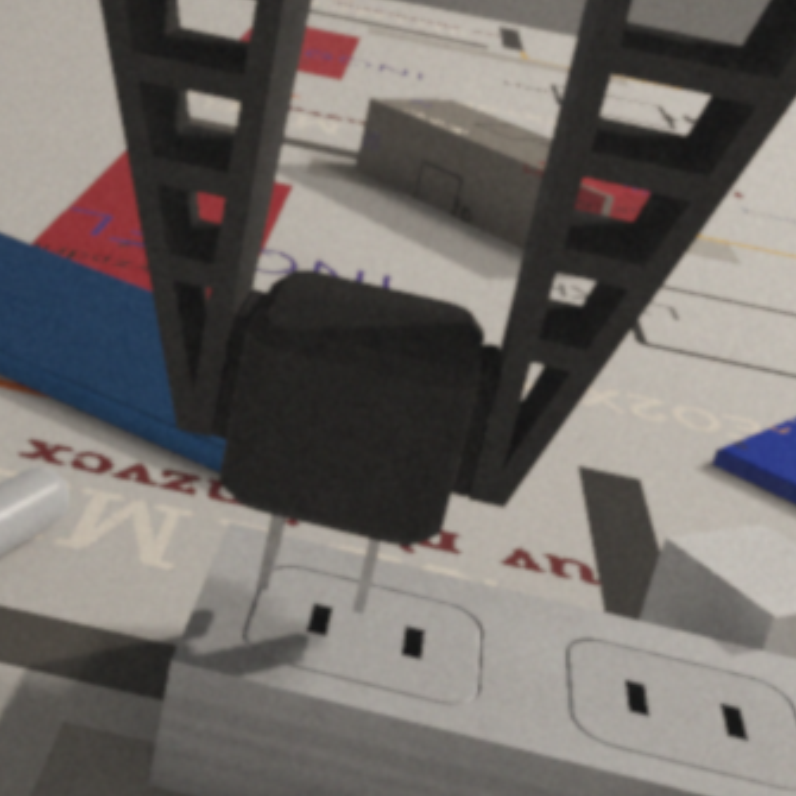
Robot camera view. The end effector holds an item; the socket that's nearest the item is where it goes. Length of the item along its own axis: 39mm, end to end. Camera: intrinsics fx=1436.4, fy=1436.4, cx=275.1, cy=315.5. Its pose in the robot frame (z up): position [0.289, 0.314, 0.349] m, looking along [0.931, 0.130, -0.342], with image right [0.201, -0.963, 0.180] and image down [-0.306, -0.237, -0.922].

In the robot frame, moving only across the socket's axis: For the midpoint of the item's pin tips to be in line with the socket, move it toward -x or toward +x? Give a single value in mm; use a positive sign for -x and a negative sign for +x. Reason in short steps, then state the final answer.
Move to the right ≈ 8.0 mm, along [0.04, -1.00, 0.00]
Move further from the camera ≈ 1.9 mm, along [1.00, 0.04, 0.00]
x: 8.0 × 0.04 + 1.9 × 1.0 = 2.2 mm
Answer: -2.2

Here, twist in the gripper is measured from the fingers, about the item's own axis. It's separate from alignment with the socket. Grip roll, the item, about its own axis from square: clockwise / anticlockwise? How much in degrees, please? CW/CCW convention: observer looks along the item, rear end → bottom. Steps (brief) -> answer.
Across its bottom, its midline runs from (260, 577) to (365, 604)
Square in the fingers, that would run from (260, 577) to (365, 604)
So it's rolled about 0°
Answer: 0 deg

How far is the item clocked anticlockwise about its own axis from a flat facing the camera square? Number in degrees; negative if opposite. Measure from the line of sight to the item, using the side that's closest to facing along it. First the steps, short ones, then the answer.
Across its bottom, its midline runs from (260, 577) to (365, 604)
Square to the camera, that would run from (260, 578) to (365, 603)
So it's rolled about 2° clockwise
Answer: -2

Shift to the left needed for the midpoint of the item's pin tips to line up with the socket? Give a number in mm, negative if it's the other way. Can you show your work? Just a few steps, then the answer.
Bottom at (312, 590), socket at (366, 630)
Gap along the axis ≈ 5.0 mm
Pushed straight in, it lands at (305, 623)
Its miss has a component of 60.9 px to the left
Scale that way ≈ 7.58 px/mm
Offset = 60.9 / 7.58 = 8.0 mm
Answer: -8.0

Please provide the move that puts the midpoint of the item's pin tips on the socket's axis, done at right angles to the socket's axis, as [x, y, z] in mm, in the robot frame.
[2.2, -8.0, 0.0]

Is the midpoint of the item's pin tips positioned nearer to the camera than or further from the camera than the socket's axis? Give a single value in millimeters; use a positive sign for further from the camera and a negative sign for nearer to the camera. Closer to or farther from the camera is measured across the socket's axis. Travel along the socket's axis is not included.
-1.9

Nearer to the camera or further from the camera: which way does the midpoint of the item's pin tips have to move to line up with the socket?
further

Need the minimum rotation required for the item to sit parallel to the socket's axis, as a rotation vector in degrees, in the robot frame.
[0, 0, 0]
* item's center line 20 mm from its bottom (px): (342, 455)
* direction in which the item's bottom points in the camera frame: [-0.18, 0.92, 0.34]
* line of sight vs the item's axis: 60 deg
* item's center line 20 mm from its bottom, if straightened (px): (342, 455)
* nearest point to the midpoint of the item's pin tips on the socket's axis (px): (374, 598)
